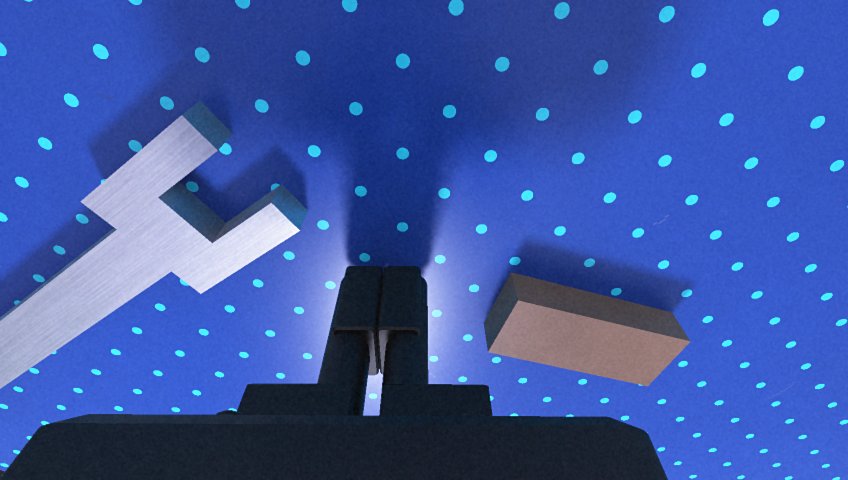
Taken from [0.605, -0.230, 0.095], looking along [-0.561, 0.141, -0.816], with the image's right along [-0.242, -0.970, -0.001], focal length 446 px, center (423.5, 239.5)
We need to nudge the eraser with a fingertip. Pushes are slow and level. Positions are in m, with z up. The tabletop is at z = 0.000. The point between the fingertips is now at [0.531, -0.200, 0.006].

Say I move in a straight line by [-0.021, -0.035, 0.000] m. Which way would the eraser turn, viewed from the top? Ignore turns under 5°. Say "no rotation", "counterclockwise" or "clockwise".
no rotation

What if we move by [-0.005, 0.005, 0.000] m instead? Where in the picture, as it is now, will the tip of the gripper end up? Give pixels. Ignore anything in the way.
[372, 305]

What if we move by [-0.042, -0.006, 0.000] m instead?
[440, 383]
